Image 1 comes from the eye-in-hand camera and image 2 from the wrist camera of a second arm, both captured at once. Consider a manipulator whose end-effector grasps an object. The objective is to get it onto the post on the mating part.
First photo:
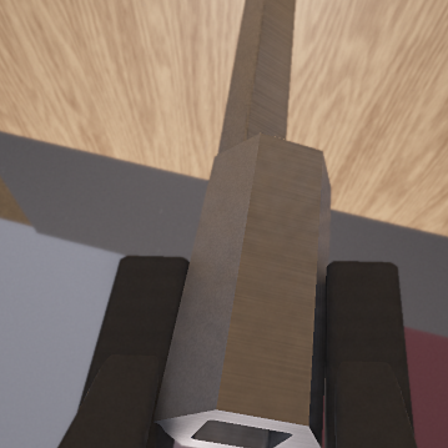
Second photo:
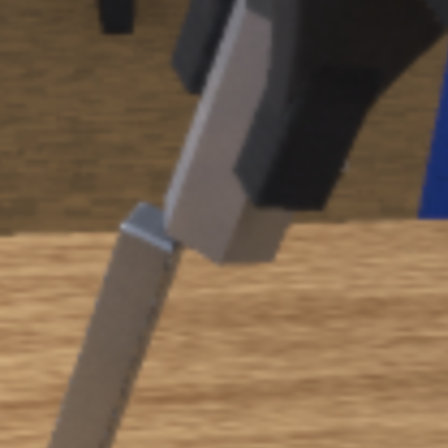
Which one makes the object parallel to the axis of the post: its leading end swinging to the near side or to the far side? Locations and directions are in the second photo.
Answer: Far side
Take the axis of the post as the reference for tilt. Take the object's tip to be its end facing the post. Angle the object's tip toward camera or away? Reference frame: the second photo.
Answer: away
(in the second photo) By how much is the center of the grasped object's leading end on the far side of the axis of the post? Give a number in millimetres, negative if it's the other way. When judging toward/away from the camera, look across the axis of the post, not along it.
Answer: -1
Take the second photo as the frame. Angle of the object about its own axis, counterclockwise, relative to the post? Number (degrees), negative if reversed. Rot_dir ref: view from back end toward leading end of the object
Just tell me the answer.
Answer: 20
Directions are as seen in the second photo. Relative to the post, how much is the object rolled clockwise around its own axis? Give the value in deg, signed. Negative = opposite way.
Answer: -20
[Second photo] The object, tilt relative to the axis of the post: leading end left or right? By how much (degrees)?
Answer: 0°
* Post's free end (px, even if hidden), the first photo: x=247, y=184
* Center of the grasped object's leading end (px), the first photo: x=274, y=171
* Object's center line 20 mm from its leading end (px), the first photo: x=259, y=289
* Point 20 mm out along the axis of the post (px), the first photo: x=233, y=295
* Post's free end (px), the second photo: x=158, y=223
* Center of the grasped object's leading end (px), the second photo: x=218, y=232
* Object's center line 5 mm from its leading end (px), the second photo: x=228, y=205
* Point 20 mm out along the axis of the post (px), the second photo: x=196, y=113
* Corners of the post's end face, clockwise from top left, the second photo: x=144, y=201, x=189, y=222, x=172, y=244, x=126, y=223
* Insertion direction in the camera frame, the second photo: [-0.25, 0.69, 0.68]
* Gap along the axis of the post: 2 mm
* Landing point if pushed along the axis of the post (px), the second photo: x=213, y=245
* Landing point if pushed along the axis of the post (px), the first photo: x=275, y=159
